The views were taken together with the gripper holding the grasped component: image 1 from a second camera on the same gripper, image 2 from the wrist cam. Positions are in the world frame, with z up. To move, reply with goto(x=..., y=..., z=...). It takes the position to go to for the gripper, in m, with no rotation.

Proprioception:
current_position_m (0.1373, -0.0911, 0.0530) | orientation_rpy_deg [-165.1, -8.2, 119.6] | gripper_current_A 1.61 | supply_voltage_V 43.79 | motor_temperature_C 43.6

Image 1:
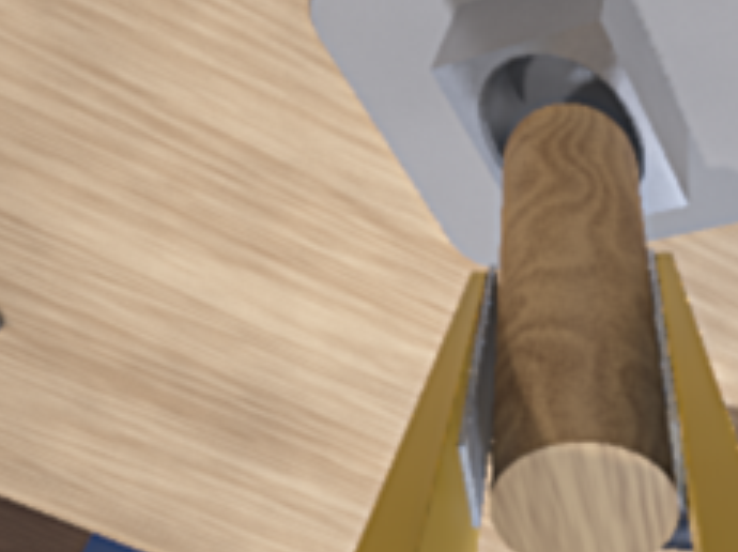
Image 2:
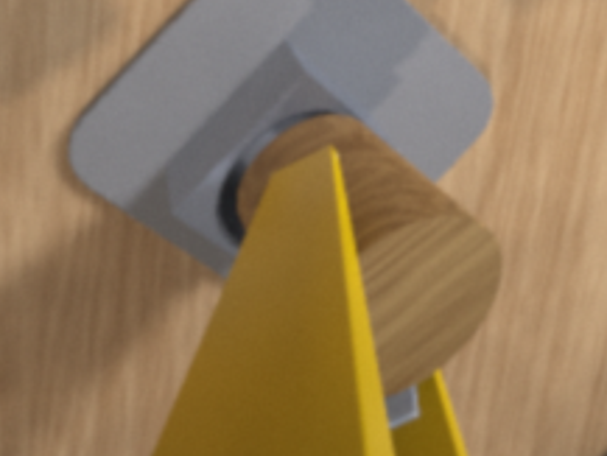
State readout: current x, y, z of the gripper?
(0.1373, -0.0911, 0.0530)
